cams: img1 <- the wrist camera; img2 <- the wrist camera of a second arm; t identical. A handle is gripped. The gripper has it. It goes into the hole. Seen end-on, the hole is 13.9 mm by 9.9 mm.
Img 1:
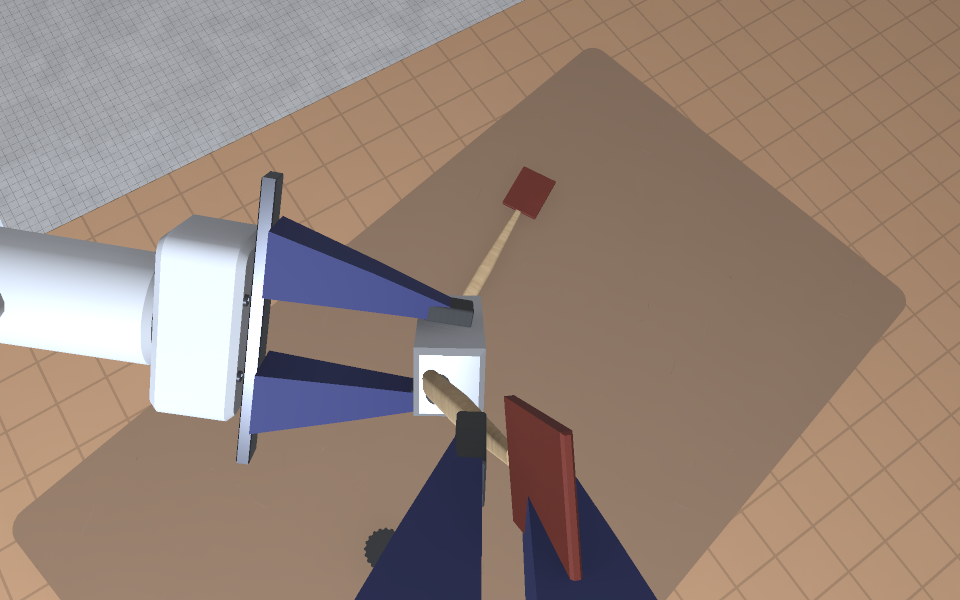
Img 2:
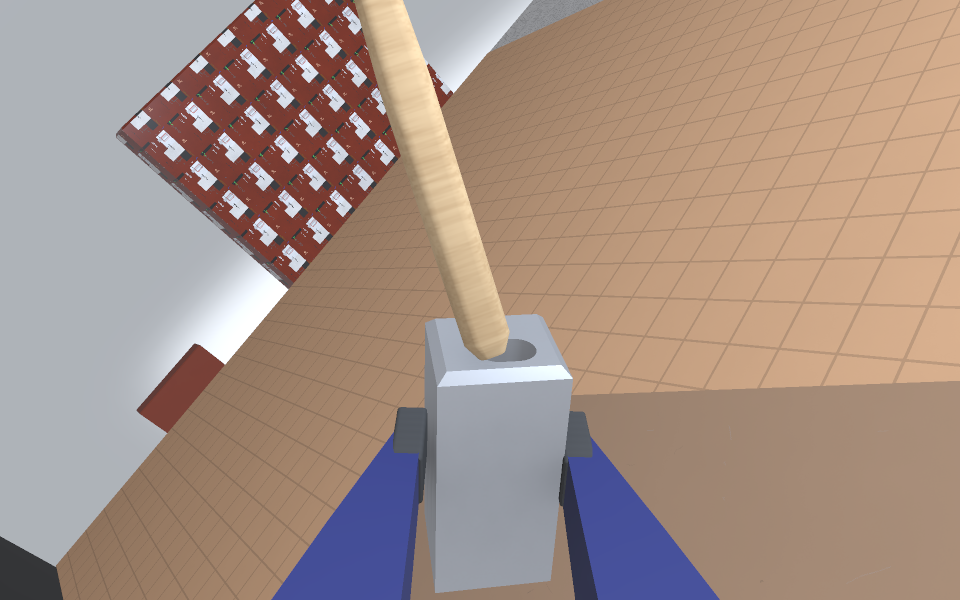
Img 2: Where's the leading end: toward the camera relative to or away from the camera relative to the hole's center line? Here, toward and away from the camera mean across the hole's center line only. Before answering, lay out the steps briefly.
Img 2: leading end at (492, 354), hole at (506, 350)
Img 1: leading end at (429, 381), hole at (437, 389)
Let g be the gap along the axis, d the offset away from img 2's camera, and s the offset to the right in img 2
s ≈ -3.3 mm
In img 2 it looks -1.1 mm out along the axis: 0.86 g + 0.52 d + 0.01 s = -1.1
In img 1 it looks -3.5 mm across the axis (right is positive): 0.98 d - 0.18 s = -3.5
Solving: g = 1.3 mm, d = -4.2 mm
=> toward
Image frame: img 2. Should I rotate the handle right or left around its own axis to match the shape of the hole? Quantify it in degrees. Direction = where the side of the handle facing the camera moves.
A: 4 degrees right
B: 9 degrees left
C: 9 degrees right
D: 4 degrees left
D
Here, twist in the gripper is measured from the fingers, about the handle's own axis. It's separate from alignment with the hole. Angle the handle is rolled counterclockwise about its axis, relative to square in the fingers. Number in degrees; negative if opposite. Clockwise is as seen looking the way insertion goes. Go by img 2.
7
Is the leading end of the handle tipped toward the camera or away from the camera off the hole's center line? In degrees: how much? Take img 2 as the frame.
toward, 8 degrees
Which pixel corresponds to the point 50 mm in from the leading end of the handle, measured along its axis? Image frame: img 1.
(454, 404)
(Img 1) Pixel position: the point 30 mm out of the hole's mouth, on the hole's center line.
(435, 427)
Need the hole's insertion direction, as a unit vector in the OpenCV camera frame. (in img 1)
[-0.03, -0.34, 0.94]
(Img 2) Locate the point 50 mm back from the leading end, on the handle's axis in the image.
(422, 137)
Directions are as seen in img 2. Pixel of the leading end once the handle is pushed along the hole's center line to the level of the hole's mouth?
(491, 358)
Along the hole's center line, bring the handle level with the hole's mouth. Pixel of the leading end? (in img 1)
(429, 380)
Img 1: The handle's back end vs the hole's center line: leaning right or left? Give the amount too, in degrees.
right, 10 degrees
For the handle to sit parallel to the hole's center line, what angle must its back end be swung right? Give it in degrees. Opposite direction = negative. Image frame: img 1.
-10
